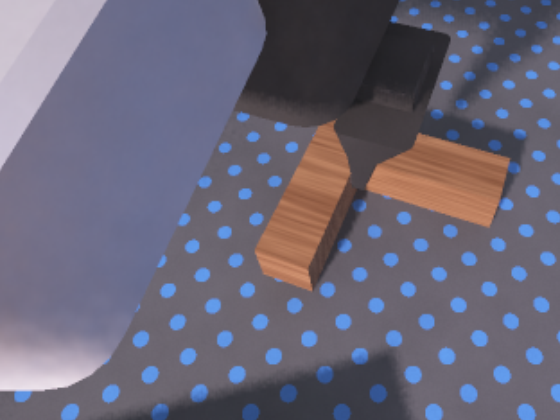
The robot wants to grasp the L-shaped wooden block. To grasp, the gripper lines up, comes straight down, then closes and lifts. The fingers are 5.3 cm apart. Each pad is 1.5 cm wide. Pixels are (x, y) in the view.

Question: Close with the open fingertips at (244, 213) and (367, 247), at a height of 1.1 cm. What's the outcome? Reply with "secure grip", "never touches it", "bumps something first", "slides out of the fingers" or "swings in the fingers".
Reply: secure grip
